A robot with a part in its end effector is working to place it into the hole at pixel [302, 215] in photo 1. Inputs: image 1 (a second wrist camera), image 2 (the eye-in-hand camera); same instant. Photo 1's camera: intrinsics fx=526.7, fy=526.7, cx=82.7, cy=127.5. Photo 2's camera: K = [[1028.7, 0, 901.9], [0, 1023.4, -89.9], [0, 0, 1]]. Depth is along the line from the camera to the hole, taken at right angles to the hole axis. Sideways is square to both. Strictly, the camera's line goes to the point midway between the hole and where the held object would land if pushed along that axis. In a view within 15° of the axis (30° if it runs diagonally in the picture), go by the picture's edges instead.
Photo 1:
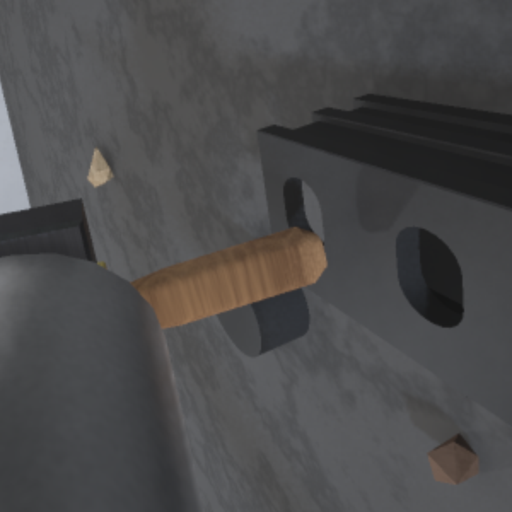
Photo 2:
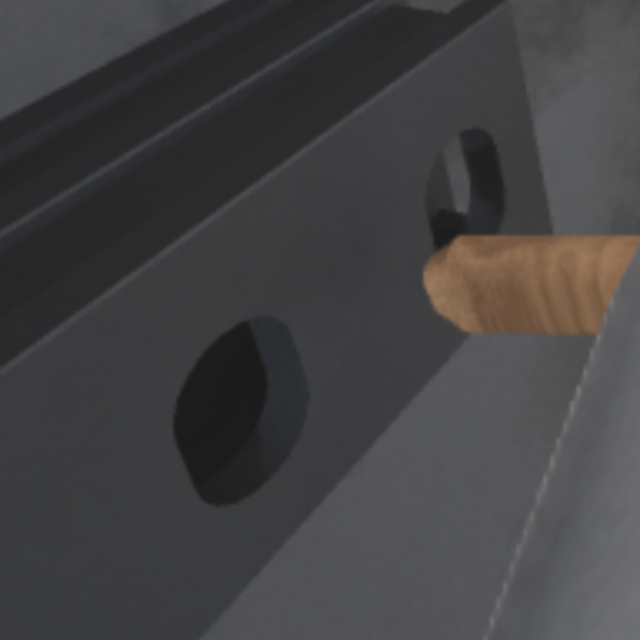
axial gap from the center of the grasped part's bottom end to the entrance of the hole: 8 mm
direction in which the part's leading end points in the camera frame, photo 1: [0.96, -0.29, 0.02]
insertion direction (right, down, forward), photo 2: [-0.96, -0.10, 0.27]
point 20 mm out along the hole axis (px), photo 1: (240, 239)
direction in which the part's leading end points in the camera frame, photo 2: [-0.99, 0.04, 0.11]
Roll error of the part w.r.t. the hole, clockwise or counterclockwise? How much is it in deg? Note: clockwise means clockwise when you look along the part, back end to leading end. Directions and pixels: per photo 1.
counterclockwise, 6.8 degrees
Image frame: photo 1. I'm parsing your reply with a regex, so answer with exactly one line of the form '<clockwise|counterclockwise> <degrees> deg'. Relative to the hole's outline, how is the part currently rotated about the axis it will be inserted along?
counterclockwise 6.8 deg
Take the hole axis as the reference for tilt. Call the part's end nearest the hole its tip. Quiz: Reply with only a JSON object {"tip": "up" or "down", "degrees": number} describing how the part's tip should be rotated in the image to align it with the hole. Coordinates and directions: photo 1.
{"tip": "up", "degrees": 3.7}
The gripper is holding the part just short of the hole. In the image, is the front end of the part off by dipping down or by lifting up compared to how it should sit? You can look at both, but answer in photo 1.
down
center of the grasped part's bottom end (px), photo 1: (320, 249)
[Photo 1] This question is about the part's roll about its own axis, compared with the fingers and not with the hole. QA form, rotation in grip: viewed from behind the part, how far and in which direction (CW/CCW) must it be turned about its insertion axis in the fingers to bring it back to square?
10.8° CW
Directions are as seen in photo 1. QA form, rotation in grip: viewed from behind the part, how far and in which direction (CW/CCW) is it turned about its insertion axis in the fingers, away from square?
10.8° CCW
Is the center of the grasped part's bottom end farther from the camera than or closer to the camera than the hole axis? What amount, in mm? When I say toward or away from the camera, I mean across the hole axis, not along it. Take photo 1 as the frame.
closer, 13 mm
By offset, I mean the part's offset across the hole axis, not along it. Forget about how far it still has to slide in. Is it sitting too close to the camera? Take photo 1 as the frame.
Yes
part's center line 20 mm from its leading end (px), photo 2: (586, 284)
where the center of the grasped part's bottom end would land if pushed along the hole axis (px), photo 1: (346, 239)
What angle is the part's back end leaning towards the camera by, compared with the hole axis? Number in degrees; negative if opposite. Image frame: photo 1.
-12.0
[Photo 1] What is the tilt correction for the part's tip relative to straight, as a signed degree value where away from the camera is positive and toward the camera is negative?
+12.0°
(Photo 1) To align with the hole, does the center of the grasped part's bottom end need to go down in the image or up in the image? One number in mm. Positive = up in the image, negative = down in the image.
9
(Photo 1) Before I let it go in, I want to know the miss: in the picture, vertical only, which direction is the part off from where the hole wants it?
Down
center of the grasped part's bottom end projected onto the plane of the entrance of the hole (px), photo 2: (387, 271)
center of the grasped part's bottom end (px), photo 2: (438, 284)
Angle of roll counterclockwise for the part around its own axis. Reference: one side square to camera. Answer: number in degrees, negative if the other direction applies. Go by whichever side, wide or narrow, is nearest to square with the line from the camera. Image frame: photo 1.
-27.7
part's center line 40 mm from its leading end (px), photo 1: (163, 299)
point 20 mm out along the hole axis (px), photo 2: (588, 226)
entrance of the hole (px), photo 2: (467, 200)
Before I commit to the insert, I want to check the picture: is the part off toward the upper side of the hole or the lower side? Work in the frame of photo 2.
It's off toward the lower side in the picture.
